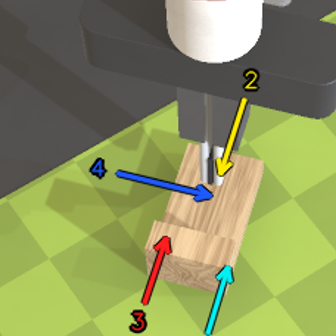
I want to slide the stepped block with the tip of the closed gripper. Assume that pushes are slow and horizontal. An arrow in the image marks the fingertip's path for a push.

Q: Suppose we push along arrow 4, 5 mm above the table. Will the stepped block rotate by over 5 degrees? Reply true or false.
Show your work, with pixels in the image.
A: The push goes from (118, 173) to (209, 195).
In the image, it goes mostly right.
The center of mass is at (202, 226). Projected to the push's height, it's at (202, 231).
The push's line passes above the center of mass.
Pushing right, above the center of mass, turns it clockwise.
Answer: true
